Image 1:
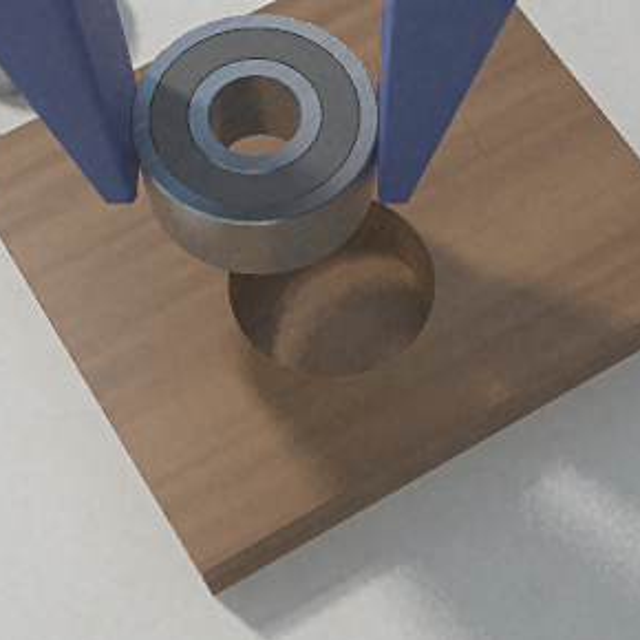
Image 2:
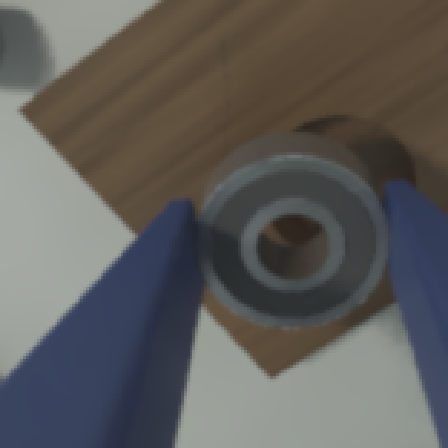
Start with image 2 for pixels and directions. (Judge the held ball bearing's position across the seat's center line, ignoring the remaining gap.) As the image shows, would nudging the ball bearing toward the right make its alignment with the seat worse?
No

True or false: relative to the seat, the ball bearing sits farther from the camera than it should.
False

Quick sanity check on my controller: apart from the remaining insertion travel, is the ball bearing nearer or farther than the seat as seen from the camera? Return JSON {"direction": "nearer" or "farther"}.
{"direction": "nearer"}
